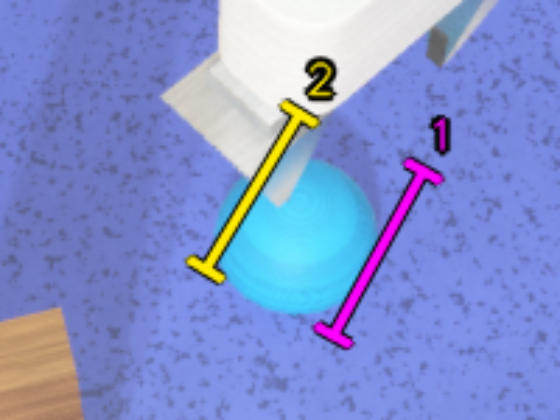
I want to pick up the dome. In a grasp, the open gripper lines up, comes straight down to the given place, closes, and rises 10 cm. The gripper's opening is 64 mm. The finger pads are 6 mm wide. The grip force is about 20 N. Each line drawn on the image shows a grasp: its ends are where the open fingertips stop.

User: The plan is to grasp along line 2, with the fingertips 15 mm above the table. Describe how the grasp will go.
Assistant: It slips out as the fingers close.
